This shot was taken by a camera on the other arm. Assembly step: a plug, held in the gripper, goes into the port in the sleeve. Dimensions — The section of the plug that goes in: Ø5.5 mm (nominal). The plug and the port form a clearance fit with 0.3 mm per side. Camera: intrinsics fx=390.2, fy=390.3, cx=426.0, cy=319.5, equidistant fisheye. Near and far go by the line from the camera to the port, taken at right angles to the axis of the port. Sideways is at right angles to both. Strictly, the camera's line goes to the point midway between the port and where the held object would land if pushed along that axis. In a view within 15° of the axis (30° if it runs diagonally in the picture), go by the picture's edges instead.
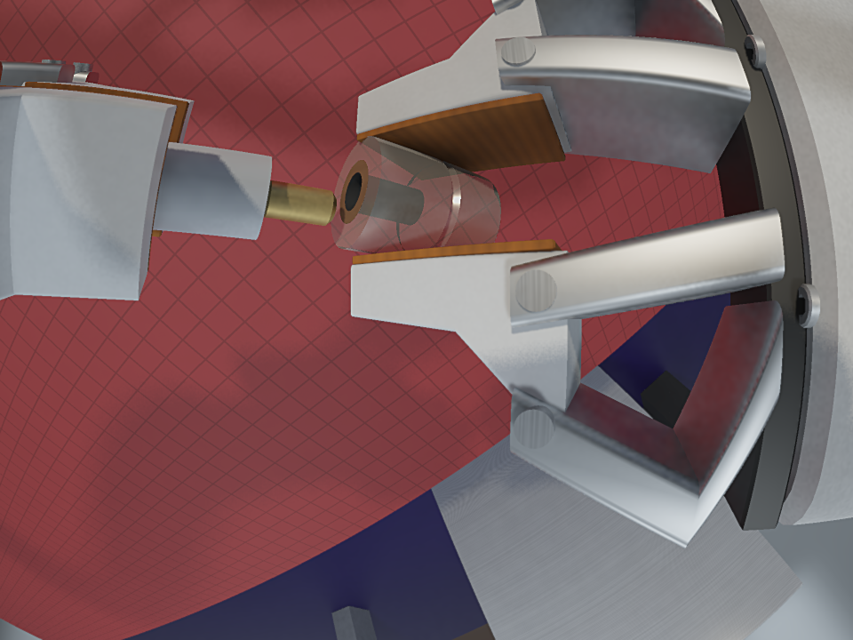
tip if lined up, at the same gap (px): [339, 188]
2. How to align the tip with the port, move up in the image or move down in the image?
up
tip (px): [332, 209]
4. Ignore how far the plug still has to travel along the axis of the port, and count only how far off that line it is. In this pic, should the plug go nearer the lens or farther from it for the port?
Nearer
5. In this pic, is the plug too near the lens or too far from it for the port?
Too far
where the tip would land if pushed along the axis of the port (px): [346, 212]
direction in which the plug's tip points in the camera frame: [0.84, 0.06, 0.54]
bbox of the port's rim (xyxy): [344, 172, 362, 211]
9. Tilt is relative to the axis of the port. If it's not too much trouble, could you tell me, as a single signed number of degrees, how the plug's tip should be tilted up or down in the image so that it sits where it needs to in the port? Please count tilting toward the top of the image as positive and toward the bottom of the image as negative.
-2°
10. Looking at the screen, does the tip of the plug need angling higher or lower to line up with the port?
Lower
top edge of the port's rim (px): [358, 172]
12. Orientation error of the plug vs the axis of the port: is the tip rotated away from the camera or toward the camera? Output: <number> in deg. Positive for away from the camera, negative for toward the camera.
-1
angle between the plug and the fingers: 4°
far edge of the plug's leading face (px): [329, 208]
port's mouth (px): [353, 191]
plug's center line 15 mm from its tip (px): [235, 194]
